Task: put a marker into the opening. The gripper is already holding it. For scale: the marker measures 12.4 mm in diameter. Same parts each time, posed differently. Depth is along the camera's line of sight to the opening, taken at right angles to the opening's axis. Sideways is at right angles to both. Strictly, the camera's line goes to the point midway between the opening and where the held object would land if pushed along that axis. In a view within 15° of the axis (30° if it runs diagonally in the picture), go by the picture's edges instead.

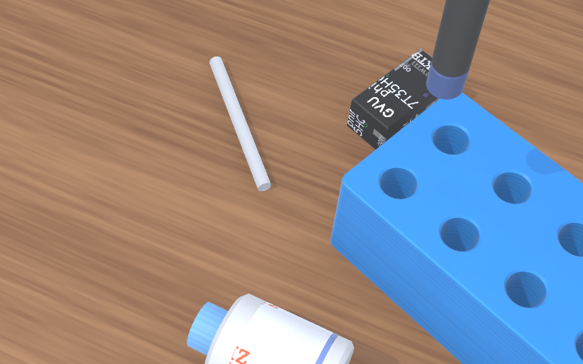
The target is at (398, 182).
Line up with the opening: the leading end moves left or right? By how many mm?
Left, 5.3 mm

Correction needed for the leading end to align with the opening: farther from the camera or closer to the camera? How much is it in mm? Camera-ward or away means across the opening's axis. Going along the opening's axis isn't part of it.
Farther, 3.9 mm

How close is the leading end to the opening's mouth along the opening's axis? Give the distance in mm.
66.2 mm

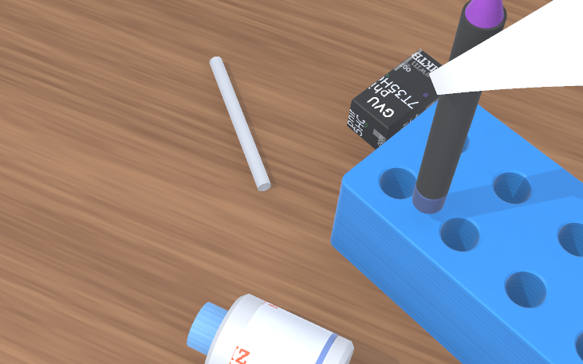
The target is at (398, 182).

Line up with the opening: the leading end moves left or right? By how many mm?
Left, 13.2 mm

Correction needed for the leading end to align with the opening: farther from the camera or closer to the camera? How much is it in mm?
Farther, 10.9 mm

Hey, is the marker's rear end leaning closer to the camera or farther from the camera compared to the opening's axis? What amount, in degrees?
Closer, 2.6°

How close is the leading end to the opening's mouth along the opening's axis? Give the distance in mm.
8.8 mm

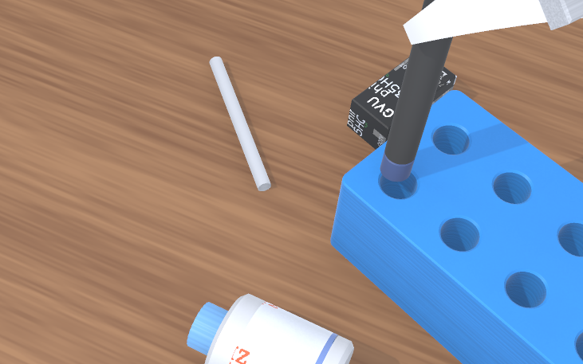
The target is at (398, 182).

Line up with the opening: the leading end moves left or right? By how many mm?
Right, 2.8 mm

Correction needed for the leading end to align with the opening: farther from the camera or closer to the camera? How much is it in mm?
Closer, 4.2 mm

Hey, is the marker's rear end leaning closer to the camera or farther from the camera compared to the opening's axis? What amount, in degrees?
Farther, 4.8°

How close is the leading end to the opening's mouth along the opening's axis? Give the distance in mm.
0.6 mm

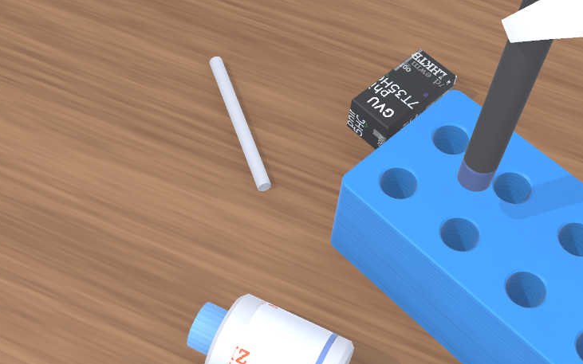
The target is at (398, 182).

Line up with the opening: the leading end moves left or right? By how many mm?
Left, 26.3 mm

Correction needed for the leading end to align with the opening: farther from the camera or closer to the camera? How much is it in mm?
Farther, 8.4 mm

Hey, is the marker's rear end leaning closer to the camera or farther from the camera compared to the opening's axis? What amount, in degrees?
Farther, 3.0°

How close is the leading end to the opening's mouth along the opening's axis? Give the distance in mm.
28.7 mm

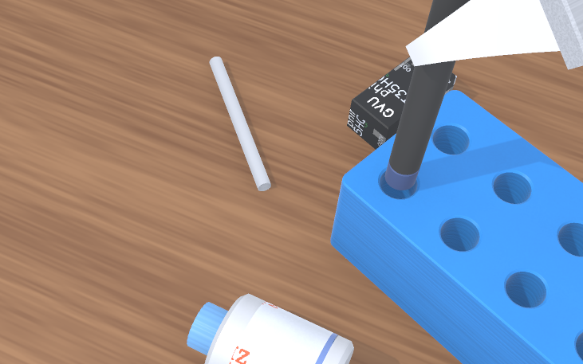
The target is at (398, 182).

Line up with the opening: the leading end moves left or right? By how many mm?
0.0 mm

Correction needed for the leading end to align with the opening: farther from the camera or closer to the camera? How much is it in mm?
0.0 mm

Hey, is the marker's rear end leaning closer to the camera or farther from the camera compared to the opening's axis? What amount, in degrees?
0.0°

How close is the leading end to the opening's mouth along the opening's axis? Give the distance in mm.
2.3 mm

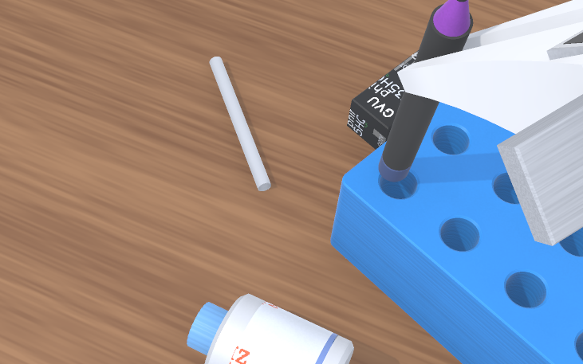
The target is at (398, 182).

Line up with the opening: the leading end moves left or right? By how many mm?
Right, 3.7 mm

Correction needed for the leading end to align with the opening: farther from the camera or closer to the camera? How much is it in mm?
Closer, 3.3 mm

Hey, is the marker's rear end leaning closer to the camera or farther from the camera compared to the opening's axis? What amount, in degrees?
Closer, 9.8°

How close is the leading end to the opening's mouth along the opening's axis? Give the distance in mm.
3.2 mm

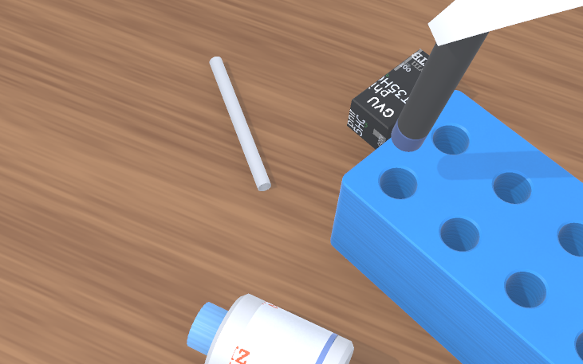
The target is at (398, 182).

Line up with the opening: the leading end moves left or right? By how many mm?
Right, 2.0 mm

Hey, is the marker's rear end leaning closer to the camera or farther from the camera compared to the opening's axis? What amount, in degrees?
Closer, 10.0°

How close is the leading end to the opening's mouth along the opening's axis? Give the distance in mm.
29.3 mm

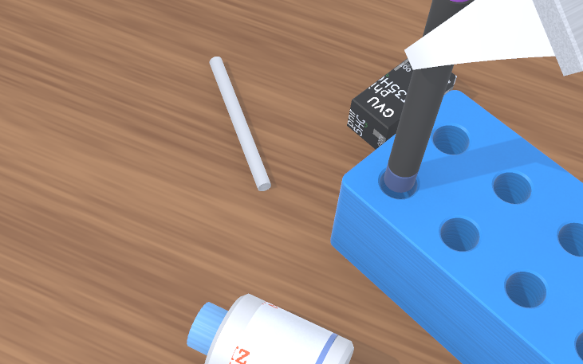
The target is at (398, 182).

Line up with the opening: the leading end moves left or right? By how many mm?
Right, 0.1 mm

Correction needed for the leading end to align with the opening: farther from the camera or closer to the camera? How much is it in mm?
Closer, 0.1 mm

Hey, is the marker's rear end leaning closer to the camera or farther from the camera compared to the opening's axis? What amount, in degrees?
0.0°

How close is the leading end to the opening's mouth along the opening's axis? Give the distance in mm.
0.5 mm
